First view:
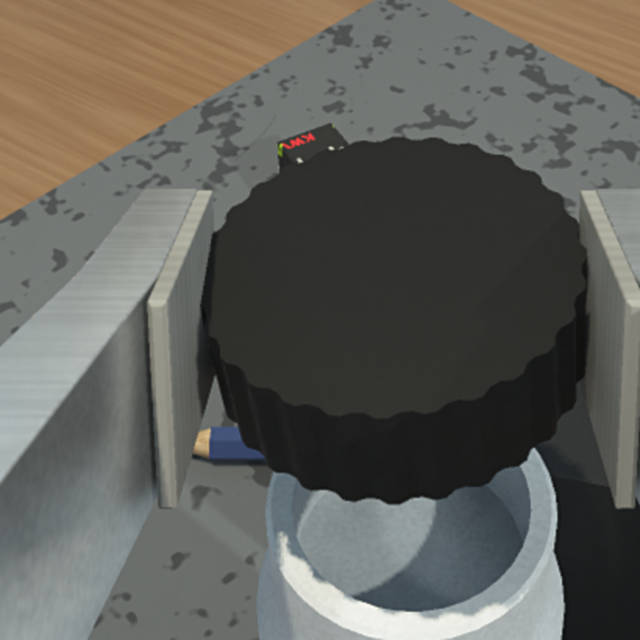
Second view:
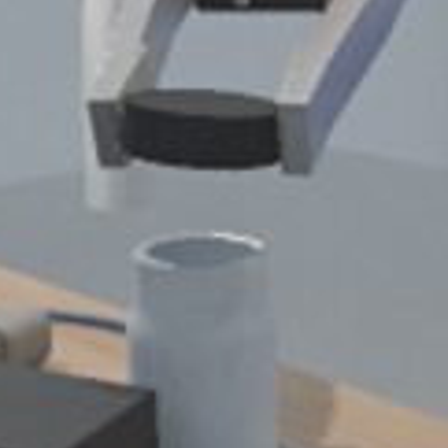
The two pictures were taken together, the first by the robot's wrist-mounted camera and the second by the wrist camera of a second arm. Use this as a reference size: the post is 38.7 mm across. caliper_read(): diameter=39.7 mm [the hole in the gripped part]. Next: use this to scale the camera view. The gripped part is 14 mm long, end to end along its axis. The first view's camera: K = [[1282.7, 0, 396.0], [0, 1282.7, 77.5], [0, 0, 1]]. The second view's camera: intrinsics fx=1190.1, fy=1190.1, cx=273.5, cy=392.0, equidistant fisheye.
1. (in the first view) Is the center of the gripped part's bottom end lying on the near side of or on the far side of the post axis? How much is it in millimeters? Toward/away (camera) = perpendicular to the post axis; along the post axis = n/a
far side, 2.0 mm
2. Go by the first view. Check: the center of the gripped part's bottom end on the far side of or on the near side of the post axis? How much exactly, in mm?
far side, 2.0 mm
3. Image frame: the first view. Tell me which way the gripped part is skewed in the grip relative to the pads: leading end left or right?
right
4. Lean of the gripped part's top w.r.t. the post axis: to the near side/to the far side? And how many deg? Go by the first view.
far side, 1 degree
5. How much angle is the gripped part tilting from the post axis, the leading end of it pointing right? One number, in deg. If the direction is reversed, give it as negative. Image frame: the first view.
5
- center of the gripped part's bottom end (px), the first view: (401, 345)
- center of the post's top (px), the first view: (411, 499)
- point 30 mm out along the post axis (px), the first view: (413, 349)
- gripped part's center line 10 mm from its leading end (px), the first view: (394, 287)
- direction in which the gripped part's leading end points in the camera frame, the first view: [0.09, 0.80, 0.59]
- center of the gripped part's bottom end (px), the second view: (202, 152)
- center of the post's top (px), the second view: (200, 250)
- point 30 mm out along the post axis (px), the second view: (199, 145)
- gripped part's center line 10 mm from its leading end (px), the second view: (205, 117)
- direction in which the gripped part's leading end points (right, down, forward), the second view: [-0.09, 0.92, 0.39]
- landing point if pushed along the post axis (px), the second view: (203, 252)
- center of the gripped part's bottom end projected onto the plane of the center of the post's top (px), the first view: (400, 487)
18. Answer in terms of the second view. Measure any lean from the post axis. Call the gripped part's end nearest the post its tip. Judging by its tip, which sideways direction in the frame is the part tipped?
Left
